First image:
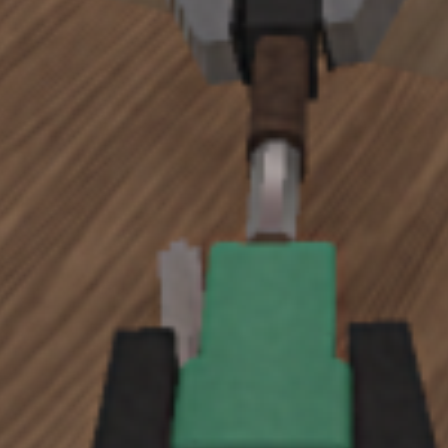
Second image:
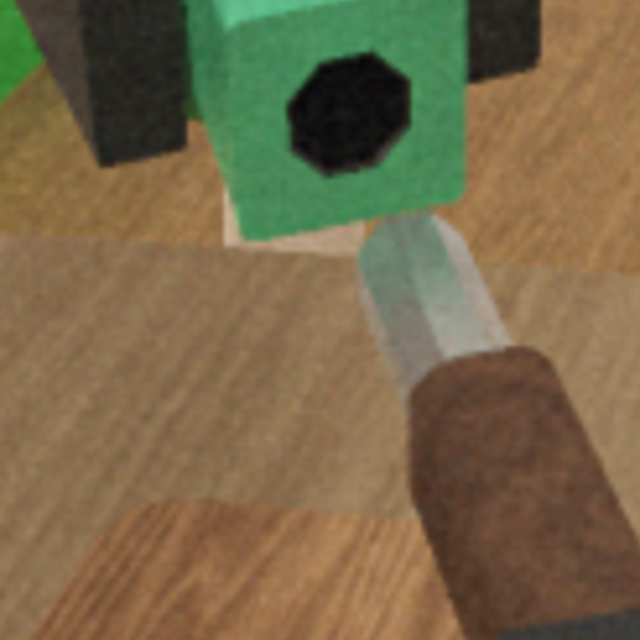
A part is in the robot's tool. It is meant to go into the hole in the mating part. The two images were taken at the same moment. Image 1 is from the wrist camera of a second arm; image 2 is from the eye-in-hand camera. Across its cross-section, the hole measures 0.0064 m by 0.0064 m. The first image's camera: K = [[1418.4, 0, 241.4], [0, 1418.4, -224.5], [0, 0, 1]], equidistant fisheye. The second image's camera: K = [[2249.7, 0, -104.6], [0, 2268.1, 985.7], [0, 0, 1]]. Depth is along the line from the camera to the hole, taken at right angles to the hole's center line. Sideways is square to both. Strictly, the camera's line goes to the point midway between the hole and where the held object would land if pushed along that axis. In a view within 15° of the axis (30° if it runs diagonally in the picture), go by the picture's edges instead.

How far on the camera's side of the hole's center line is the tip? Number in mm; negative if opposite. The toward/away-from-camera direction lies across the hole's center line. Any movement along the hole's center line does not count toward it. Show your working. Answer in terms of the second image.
The second image: tip at (406, 260), hole at (348, 115)
The first image: tip at (271, 247), hole at (274, 289)
Let g be the gap along the axis, d the offset away from the second image's camera, and s the offset to the right in the second image
s ≈ -0.2 mm
In the second image it looks 8.3 mm out along the axis: 0.48 g + 0.88 d = 8.3
In the first image it looks 4.9 mm out along the axis: 0.67 g - 0.72 d + 0.19 s = 4.9
Solving: g = 11.0 mm, d = 3.4 mm
So: -3.4
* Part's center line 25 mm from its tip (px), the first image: (278, 126)
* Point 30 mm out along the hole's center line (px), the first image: (283, 132)
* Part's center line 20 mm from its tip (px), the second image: (494, 463)
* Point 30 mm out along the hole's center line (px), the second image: (470, 397)
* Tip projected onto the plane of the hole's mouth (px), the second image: (365, 166)
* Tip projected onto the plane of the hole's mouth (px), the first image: (267, 311)
